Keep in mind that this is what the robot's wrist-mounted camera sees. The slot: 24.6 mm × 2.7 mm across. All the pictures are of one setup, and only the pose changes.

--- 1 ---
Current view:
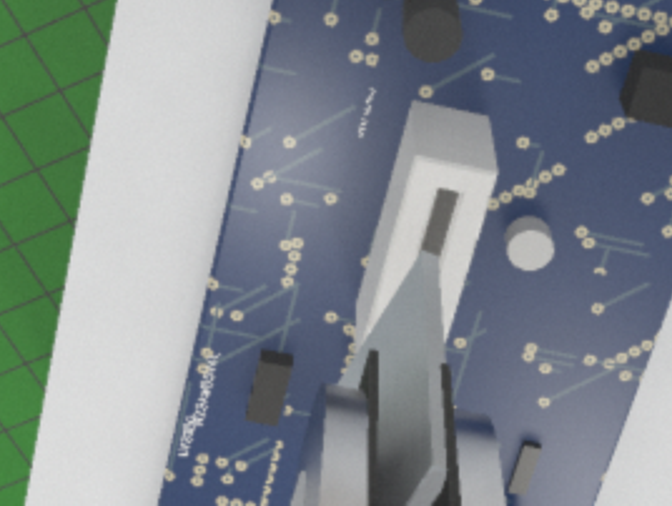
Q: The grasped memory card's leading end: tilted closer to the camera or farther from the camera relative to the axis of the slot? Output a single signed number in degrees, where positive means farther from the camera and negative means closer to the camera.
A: 0.0
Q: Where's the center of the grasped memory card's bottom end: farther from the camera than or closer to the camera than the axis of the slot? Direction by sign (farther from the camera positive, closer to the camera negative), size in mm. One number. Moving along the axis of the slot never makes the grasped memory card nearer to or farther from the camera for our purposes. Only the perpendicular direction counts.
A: 2
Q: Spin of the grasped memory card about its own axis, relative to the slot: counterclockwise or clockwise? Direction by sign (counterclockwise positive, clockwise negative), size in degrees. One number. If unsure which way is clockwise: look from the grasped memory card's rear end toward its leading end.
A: -14.4
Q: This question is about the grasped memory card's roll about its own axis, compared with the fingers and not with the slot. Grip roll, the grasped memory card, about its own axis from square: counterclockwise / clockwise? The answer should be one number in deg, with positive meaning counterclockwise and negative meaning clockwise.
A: -14.4
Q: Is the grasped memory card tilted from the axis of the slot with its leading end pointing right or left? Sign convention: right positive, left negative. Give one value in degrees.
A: 0.0
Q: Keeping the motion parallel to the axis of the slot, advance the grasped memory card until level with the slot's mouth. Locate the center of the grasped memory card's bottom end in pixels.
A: [381, 290]

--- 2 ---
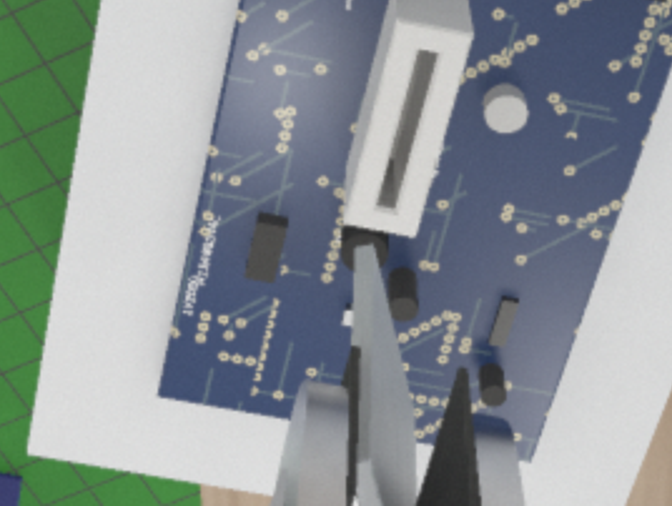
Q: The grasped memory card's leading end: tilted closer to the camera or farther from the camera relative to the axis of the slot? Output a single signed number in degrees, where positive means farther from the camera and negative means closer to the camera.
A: 1.9
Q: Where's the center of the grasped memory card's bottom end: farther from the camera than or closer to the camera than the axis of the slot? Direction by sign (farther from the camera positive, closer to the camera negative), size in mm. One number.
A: 11
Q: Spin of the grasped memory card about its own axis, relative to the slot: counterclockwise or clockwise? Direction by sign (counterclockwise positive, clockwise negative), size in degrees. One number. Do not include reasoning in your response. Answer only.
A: 24.7
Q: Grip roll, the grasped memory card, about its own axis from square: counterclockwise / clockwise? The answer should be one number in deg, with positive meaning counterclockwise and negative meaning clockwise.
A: 25.2
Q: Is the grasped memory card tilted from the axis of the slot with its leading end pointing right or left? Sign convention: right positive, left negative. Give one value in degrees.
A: 0.3
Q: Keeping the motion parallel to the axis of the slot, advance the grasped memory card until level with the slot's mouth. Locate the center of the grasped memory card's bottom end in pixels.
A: [384, 206]

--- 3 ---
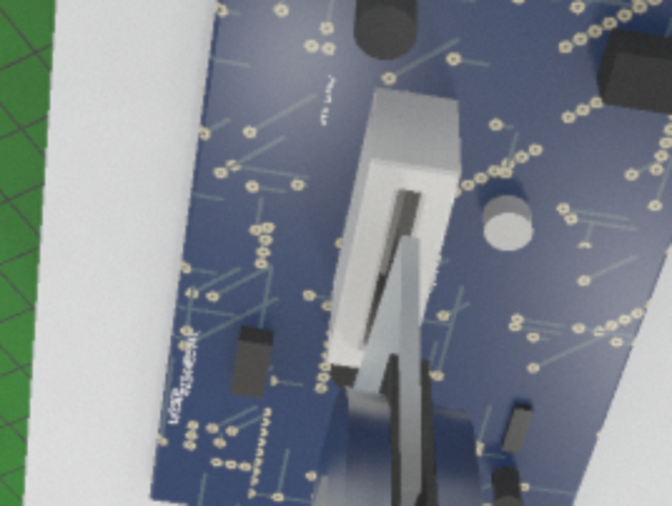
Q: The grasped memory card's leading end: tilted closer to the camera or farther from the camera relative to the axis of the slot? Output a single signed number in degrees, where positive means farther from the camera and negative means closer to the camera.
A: 0.4
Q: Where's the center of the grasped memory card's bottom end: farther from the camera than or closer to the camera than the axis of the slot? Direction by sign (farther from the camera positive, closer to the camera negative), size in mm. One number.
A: 3
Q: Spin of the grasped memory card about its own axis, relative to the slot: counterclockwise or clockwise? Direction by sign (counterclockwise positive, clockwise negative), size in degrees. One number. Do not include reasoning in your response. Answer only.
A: -3.2
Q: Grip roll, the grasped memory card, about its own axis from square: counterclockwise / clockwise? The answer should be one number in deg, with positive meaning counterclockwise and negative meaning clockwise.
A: 0.0
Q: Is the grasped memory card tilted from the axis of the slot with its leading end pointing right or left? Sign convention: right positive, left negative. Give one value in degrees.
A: 0.0
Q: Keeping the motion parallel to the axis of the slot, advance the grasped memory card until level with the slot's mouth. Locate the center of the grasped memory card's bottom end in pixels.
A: [386, 296]

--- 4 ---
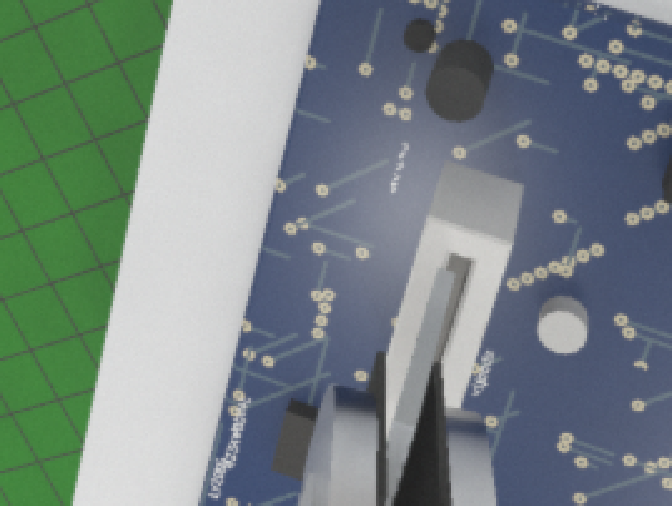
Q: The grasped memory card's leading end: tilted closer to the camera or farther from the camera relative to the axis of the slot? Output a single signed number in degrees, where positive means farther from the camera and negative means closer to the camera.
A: 8.1
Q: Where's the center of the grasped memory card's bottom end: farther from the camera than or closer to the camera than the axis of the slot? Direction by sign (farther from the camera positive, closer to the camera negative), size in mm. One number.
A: 1
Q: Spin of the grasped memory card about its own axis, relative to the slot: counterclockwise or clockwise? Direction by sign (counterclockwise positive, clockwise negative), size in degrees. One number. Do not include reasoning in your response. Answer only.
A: 0.0
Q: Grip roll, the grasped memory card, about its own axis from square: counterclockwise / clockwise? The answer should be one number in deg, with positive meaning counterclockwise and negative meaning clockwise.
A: -1.7
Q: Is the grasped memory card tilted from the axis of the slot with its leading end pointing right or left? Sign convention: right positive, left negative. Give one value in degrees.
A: 0.0
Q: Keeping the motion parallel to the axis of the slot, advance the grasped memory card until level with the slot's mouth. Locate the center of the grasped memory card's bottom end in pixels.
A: [422, 351]

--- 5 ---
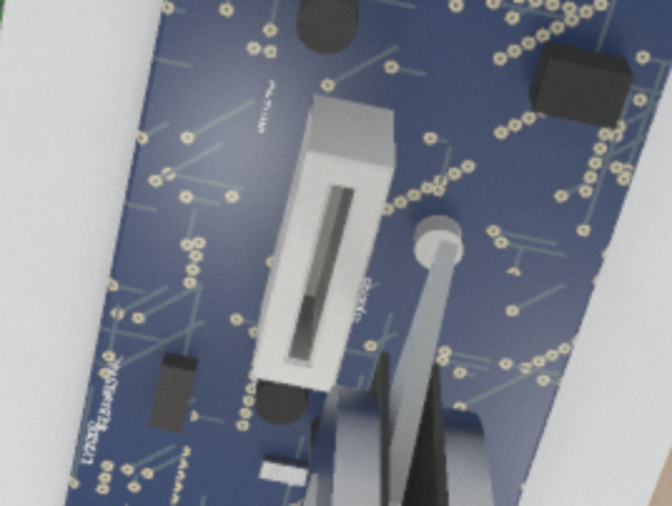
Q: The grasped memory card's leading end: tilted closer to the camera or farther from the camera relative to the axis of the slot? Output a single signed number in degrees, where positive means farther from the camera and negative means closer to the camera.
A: -9.7
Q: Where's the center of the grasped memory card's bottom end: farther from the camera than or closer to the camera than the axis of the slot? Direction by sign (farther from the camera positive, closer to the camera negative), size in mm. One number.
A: 3
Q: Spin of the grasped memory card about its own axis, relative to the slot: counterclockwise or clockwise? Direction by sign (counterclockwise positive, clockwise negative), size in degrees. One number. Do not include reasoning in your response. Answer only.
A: 0.0
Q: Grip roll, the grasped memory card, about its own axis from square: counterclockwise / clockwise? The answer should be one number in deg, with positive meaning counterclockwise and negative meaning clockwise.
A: 1.0
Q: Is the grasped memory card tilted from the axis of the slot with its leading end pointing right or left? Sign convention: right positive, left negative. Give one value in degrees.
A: 11.9
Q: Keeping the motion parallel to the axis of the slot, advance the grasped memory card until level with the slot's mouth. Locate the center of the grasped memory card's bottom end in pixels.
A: [424, 297]

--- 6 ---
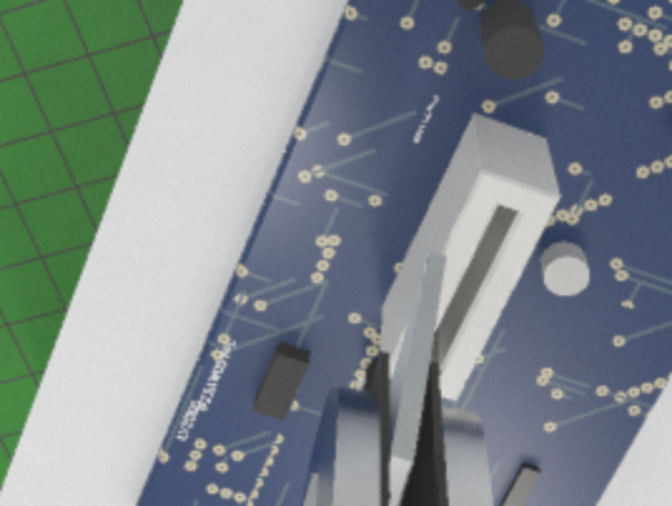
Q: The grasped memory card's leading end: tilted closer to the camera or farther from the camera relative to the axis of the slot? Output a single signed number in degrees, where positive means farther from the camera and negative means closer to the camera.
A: 2.7
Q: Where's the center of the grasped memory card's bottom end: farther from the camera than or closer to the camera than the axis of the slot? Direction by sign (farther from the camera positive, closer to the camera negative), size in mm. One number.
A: 1
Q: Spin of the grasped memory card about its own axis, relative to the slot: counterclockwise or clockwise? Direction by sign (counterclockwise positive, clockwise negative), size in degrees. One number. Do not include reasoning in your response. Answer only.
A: 8.1
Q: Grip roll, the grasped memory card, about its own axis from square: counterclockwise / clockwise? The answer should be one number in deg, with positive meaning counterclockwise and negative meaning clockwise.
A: 0.0
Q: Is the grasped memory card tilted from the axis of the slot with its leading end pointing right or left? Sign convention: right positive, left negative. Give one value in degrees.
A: 7.9
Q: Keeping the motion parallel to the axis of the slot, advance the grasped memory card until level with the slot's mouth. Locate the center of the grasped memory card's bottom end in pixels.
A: [411, 300]
